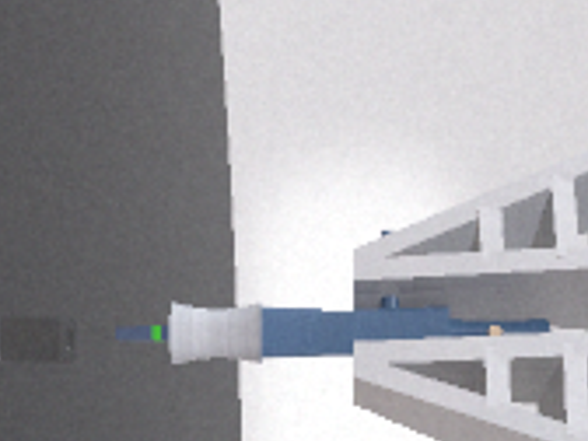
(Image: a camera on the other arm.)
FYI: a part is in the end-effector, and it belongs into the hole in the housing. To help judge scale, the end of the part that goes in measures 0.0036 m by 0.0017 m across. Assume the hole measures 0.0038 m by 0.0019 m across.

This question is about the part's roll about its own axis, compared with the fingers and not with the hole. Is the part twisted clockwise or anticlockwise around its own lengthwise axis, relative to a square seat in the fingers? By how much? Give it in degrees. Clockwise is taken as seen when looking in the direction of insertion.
Can't tell exactly from this view: probably between 25° clockwise and 31° anticlockwise. I'd look again from closer, or from another side.
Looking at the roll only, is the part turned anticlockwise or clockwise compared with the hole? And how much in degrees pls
Can't tell exactly from this view: somewhere between 48° clockwise and 8° anticlockwise. I'd look again from closer, or from another side.
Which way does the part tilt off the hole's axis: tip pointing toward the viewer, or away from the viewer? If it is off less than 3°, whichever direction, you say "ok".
ok
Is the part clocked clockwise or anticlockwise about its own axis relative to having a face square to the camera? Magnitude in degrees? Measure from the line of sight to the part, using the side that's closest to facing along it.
Unclear from this view: somewhere between 9° clockwise and 47° anticlockwise. A closer look or another angle would help.
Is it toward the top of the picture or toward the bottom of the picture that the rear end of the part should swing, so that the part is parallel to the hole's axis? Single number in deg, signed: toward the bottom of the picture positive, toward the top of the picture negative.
+1
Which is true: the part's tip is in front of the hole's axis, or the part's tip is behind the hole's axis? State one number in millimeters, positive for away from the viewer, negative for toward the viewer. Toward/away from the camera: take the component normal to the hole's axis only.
+1.9
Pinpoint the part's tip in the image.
[117, 333]
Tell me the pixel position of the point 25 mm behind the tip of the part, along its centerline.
[322, 333]
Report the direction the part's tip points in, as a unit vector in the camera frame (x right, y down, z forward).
[-0.97, 0.00, 0.25]
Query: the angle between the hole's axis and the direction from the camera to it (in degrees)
78°
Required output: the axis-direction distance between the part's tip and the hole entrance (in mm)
5.5 mm
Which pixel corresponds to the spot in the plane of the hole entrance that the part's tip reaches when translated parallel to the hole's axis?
[74, 333]
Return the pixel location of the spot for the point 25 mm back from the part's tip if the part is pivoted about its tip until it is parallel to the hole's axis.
[322, 335]
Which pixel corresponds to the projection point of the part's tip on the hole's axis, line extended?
[114, 340]
